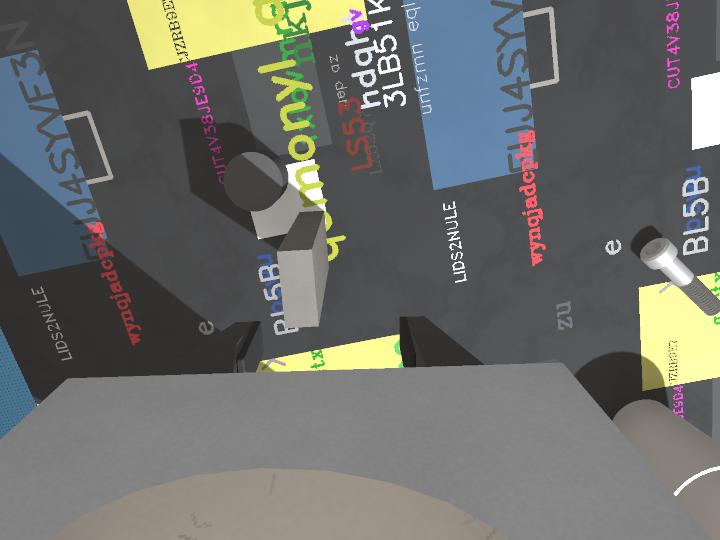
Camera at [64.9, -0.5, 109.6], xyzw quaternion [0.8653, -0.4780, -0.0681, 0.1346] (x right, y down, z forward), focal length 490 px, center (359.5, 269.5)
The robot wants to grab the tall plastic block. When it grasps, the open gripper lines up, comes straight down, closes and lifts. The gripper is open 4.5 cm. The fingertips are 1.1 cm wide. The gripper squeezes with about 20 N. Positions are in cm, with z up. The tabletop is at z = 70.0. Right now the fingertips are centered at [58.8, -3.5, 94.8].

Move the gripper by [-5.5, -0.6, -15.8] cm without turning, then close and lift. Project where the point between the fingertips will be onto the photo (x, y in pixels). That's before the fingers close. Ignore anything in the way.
[307, 302]

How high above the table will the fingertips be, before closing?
9.0 cm

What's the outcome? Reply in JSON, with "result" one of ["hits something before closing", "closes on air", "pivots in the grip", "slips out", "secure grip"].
{"result": "secure grip"}
